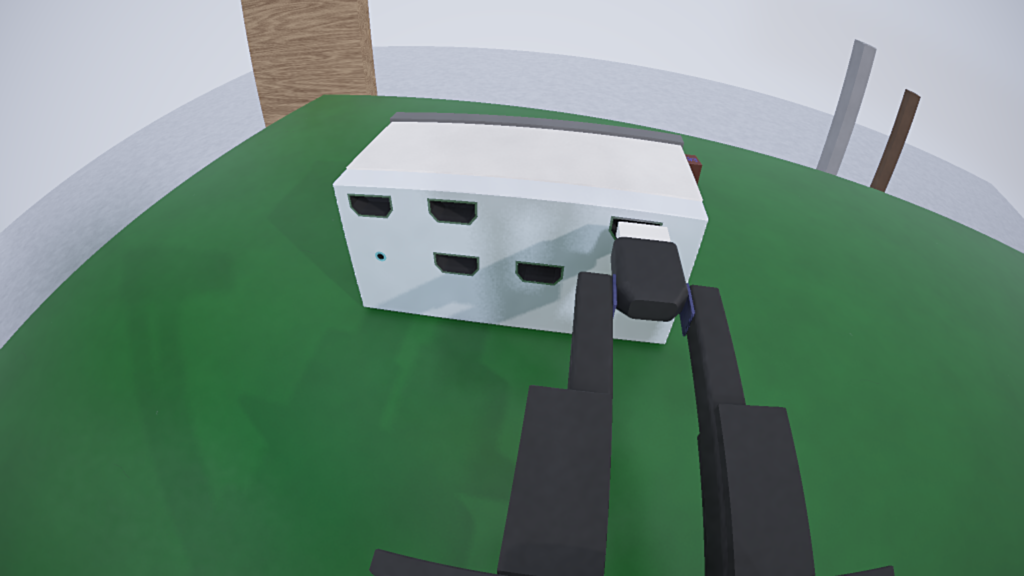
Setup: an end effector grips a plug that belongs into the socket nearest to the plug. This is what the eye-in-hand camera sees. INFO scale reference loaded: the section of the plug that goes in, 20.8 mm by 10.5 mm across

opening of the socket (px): (634, 231)
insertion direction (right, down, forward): [0.16, -0.66, 0.74]
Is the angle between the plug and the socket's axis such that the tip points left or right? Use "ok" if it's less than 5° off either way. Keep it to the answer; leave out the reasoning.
ok
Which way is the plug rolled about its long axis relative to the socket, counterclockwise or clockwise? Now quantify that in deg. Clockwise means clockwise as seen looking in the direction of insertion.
0°
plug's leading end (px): (640, 234)
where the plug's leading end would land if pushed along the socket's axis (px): (639, 224)
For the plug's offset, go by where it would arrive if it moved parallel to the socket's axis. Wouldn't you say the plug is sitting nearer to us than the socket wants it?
Yes
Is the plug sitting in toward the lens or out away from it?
in
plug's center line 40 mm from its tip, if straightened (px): (648, 298)
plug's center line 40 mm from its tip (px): (651, 300)
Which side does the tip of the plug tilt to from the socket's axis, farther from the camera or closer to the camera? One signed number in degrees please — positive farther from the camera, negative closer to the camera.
-1
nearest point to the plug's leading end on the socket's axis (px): (635, 241)
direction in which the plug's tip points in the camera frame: [0.13, -0.67, 0.73]
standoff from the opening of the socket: 7.8 mm
